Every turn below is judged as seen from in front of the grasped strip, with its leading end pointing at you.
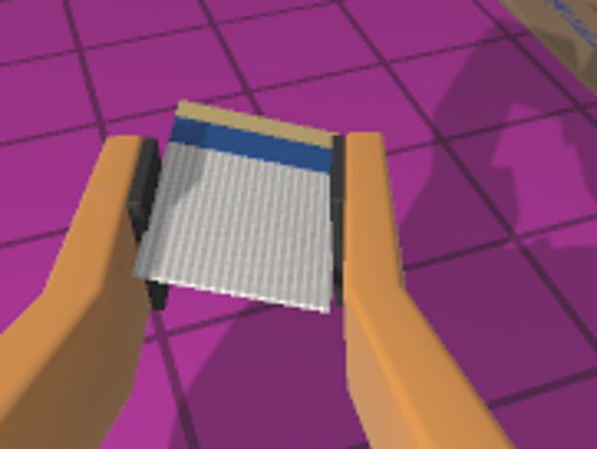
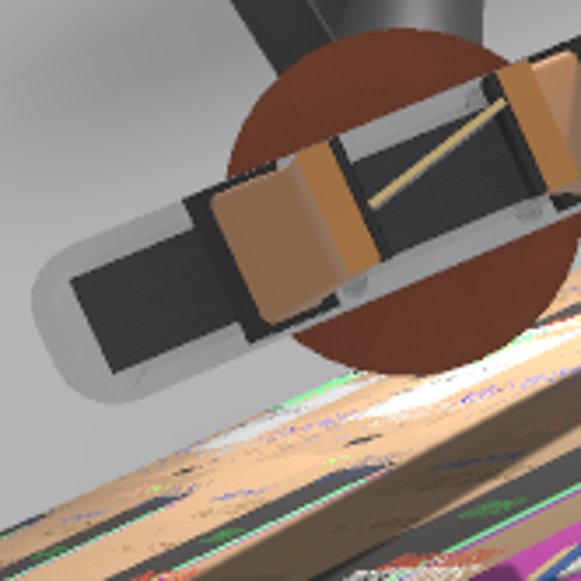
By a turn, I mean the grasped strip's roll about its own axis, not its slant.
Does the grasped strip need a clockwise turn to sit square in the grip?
Yes
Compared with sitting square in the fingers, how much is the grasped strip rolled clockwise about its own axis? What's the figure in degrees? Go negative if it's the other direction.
-15.4
